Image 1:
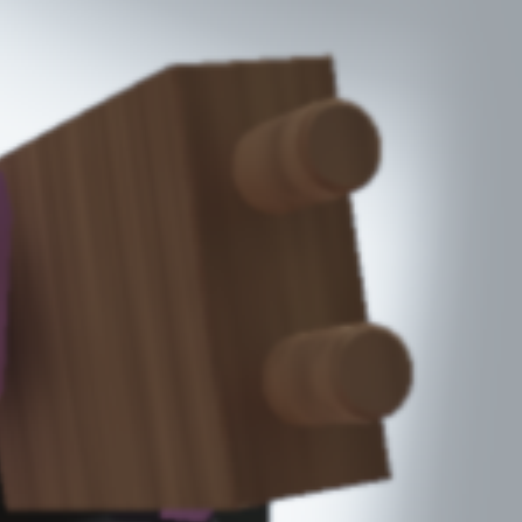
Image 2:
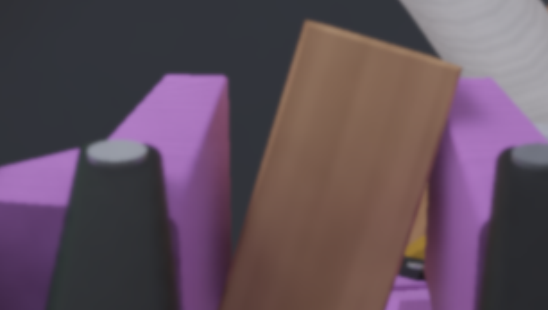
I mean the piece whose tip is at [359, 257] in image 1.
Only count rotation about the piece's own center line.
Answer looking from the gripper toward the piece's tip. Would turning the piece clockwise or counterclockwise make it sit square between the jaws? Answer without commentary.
Counterclockwise
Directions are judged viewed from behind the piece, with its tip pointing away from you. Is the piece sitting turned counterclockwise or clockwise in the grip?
Clockwise
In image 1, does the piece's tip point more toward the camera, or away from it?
Toward
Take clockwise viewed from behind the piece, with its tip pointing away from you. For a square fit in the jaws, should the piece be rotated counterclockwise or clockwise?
Counterclockwise
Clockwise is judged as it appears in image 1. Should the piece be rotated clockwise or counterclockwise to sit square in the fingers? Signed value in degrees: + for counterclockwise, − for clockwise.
-16
